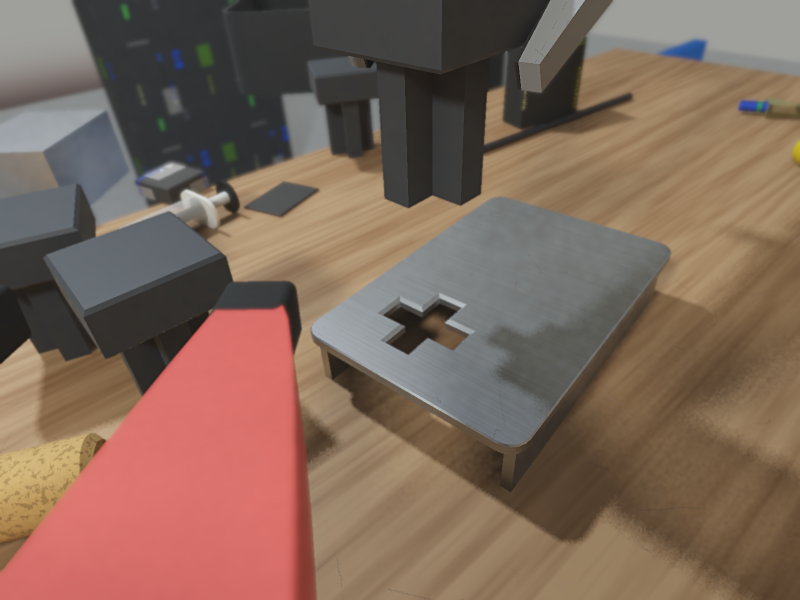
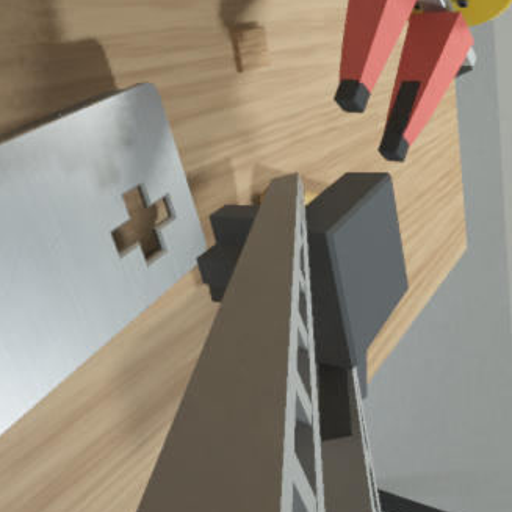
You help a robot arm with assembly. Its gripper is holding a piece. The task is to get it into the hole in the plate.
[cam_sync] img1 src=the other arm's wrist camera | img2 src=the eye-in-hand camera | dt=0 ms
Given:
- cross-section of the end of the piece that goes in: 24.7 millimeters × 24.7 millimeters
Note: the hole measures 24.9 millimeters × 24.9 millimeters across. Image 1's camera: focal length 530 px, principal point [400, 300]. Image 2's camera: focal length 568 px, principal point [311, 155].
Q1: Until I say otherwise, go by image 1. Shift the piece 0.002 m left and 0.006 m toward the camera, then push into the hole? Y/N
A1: No. Turn the piece 4° counterclockwise, as seen from its back end. Then make that move, and guide it straight in.

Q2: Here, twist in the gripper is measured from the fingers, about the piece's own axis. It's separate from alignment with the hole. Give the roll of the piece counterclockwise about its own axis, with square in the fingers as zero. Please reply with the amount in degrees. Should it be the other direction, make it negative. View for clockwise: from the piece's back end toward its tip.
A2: -11
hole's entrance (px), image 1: [425, 321]
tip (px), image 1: [430, 185]
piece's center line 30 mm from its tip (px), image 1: [430, 54]
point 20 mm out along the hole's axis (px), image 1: [423, 262]
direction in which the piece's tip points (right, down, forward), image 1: [0.04, 0.79, 0.61]
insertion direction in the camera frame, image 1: [0.05, 0.79, 0.61]
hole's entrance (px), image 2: [145, 224]
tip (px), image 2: [227, 249]
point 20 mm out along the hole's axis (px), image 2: [190, 228]
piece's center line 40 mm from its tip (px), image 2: [352, 262]
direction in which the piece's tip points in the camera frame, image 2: [-0.85, 0.00, 0.53]
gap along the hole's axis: 0.039 m
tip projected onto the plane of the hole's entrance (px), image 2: [134, 238]
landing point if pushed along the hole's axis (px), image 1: [432, 308]
